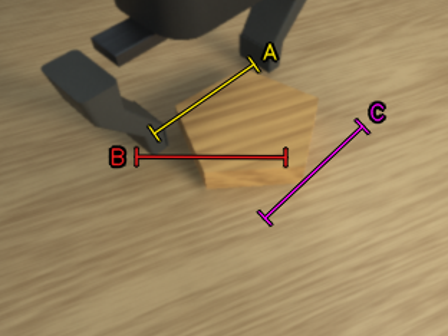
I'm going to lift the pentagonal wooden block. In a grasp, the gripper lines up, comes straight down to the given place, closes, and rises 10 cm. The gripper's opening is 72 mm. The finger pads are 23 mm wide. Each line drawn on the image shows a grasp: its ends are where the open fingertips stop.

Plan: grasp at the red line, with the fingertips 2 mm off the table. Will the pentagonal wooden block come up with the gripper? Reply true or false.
false
